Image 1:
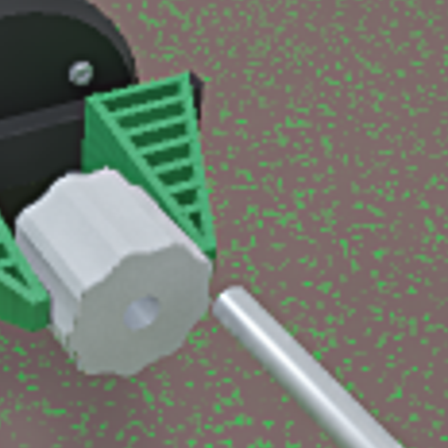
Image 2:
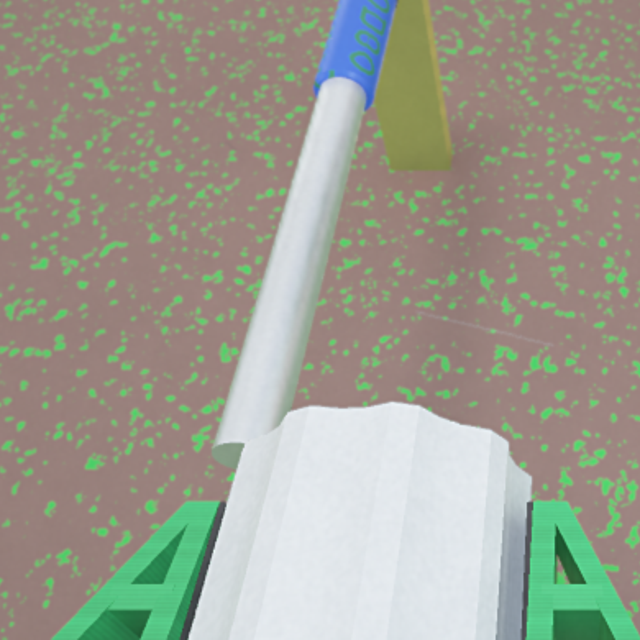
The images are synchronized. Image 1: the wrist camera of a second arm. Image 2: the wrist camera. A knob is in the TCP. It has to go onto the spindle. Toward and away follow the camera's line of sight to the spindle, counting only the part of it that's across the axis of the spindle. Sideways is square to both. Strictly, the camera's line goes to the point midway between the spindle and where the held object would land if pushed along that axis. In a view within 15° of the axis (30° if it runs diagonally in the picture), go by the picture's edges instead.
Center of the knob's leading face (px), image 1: (142, 312)
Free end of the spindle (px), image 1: (229, 303)
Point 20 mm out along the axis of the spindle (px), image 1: (169, 242)
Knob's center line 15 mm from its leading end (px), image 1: (100, 262)
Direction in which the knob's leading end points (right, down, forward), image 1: [0.38, 0.50, -0.78]
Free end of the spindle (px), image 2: (245, 457)
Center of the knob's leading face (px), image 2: (389, 474)
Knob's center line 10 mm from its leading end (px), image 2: (374, 568)
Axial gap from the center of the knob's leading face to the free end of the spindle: 3 mm
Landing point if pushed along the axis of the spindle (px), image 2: (393, 450)
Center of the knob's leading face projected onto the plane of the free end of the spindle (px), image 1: (150, 322)
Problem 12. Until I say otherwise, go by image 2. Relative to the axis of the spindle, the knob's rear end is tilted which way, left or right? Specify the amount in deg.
Left, 1°
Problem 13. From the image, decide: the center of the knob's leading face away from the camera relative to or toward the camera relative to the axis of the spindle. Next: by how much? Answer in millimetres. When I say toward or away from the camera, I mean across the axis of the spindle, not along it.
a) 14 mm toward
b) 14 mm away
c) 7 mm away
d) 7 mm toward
d
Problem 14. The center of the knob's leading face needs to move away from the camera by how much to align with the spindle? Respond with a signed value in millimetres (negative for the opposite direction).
+7
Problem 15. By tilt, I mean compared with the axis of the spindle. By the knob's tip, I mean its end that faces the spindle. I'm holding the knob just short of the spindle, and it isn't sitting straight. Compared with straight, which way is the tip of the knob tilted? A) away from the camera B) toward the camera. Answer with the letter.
A
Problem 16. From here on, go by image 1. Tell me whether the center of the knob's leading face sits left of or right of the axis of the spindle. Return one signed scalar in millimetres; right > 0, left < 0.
-13
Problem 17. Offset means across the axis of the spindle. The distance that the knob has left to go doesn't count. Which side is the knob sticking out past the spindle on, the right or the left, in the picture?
left
